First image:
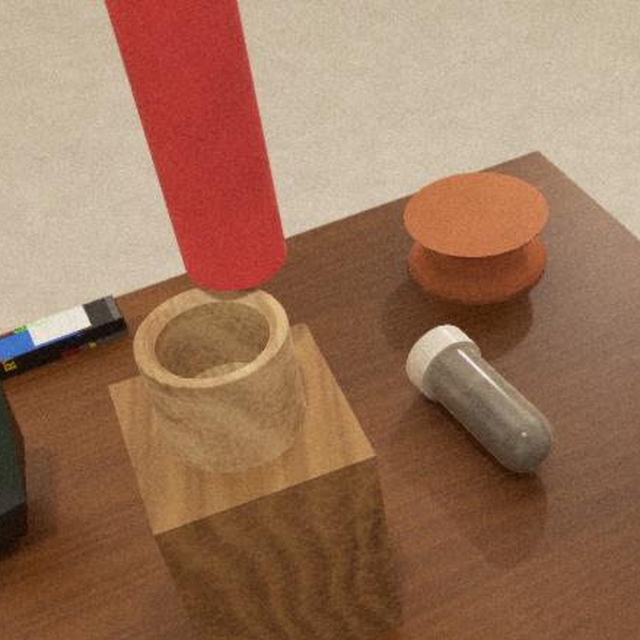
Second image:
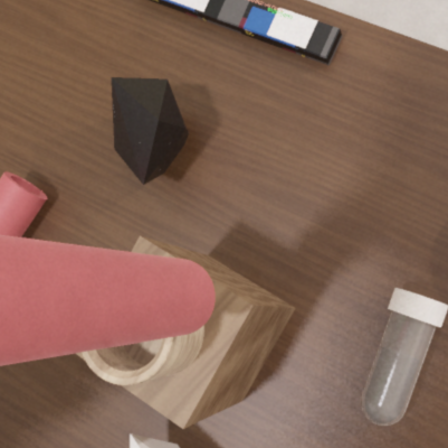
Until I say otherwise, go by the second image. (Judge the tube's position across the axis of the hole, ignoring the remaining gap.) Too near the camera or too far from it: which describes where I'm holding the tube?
Too near the camera.

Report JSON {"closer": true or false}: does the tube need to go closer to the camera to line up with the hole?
{"closer": false}

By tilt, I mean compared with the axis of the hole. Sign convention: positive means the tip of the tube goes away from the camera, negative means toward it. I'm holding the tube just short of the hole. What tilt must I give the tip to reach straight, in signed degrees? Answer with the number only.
1.6

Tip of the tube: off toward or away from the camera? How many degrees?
Toward, 1.6°

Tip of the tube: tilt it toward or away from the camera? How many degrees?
Away, 1.6°

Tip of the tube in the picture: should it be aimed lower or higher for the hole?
lower

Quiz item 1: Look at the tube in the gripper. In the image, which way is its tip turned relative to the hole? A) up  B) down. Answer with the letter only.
A

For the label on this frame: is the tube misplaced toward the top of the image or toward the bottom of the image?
Top
